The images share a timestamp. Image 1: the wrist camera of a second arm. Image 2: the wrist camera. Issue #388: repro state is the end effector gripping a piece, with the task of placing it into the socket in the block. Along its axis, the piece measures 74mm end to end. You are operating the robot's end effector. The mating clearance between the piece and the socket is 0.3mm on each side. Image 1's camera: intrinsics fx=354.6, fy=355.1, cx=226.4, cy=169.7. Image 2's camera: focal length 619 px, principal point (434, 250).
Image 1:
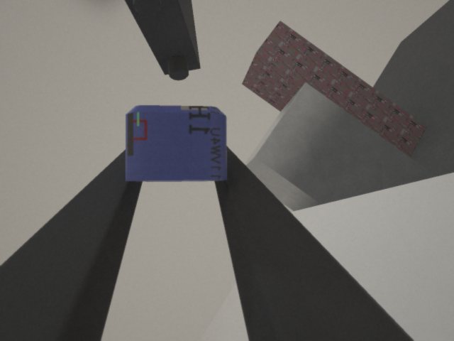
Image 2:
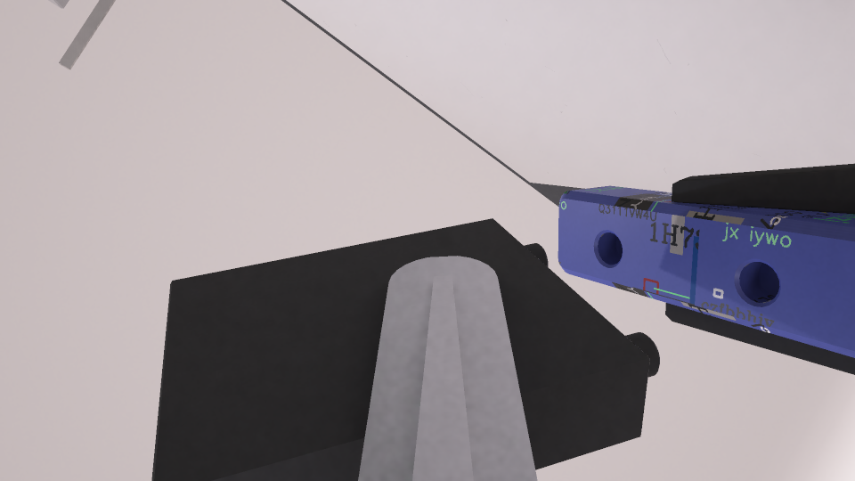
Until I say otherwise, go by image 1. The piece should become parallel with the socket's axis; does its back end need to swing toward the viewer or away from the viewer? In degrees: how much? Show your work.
Tip at (165, 47)
10 mm back along its center line: (162, 20)
If it were straight, that would be at (165, 16)
The difference has a component of 3.3 px away from the viewer
At about 1.42 px/mm, that's 3.3 / 1.42 = 2.3 mm
Its back end leans asin(2.3 / 10) = 13° that way, so its tip points toward the viewer
=> 13 deg toward
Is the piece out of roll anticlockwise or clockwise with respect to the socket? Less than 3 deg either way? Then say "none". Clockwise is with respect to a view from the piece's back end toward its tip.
clockwise
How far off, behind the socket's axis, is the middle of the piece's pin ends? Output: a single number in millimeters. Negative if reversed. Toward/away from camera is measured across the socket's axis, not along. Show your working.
Image 1: tip at (165, 47), socket at (174, 131)
Image 2: tip at (587, 299), socket at (673, 263)
Let g be the gap along the axis, d the offset away from image 1's camera, and s the offset to the right in image 1
s ≈ -2.6 mm
In image 1 it looks 26.6 mm out along the axis: 0.99 g - 0.14 d = 26.6
In image 2 it looks 16.4 mm out along the axis: 0.64 g + 0.72 d - 0.26 s = 16.4
Solving: g = 26.6 mm, d = -1.8 mm
=> -1.8
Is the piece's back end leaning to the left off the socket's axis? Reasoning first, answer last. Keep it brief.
Tip at (165, 47)
10 mm back along its center line: (162, 20)
If it were straight, that would be at (165, 16)
The difference has a component of 2.9 px to the left
At about 3.15 px/mm, that's 2.9 / 3.15 = 0.9 mm
Its back end leans asin(0.9 / 10) = 5° that way, so its tip points to the right
=> yes
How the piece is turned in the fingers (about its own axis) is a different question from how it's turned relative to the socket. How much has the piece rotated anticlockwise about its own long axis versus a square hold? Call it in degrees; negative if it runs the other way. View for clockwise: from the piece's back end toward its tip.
0
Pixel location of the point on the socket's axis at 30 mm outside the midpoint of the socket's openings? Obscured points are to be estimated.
(174, 39)
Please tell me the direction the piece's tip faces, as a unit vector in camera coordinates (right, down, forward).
[0.14, 0.96, -0.25]
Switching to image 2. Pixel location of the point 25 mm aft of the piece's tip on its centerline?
(464, 329)
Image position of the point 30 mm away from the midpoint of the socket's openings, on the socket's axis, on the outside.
(567, 287)
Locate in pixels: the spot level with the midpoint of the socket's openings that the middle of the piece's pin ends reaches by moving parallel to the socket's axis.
(679, 277)
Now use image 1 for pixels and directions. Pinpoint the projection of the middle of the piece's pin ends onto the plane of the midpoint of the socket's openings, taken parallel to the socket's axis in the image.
(166, 130)
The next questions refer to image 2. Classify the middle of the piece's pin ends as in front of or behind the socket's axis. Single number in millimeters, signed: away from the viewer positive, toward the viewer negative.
-0.7
